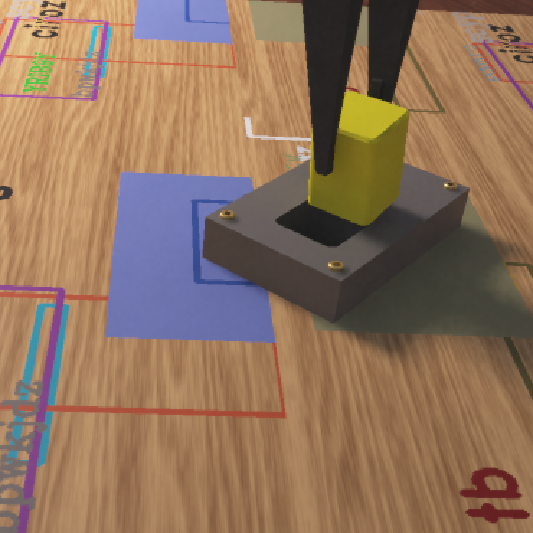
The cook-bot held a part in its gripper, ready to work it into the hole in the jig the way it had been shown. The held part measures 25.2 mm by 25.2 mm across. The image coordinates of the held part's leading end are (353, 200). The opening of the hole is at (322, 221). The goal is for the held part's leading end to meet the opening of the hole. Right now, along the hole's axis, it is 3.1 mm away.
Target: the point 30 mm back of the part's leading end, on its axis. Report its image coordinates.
(359, 127)
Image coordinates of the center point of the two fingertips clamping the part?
(348, 158)
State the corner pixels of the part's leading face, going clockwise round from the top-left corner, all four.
(309, 204), (343, 174), (398, 195), (364, 227)
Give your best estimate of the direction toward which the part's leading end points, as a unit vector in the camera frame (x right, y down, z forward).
[0.04, 0.74, 0.67]
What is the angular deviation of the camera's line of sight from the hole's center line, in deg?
60°
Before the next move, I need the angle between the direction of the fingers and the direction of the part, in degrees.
11°
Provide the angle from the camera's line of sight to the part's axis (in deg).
54°
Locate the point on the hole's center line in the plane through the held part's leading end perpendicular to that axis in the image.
(324, 214)
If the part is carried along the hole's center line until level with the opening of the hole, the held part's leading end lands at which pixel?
(352, 207)
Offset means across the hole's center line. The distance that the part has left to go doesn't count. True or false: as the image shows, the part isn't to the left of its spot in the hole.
True
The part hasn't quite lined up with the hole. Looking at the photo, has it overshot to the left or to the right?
It has overshot to the right.
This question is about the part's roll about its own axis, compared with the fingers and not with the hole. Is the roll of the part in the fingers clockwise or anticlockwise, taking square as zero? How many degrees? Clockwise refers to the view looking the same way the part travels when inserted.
0°
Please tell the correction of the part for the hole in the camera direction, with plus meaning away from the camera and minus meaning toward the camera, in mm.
-13 mm
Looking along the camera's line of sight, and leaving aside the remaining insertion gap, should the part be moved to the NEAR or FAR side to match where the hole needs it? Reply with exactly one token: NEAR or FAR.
NEAR
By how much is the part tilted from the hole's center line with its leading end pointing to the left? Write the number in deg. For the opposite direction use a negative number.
-4
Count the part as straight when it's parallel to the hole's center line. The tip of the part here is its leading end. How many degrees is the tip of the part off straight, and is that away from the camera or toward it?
8°, away from the camera
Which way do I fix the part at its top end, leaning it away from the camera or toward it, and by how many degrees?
Away from the camera, 8°
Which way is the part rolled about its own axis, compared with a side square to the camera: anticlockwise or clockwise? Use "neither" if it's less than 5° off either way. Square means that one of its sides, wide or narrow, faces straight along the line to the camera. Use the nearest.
Clockwise
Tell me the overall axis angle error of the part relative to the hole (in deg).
9°
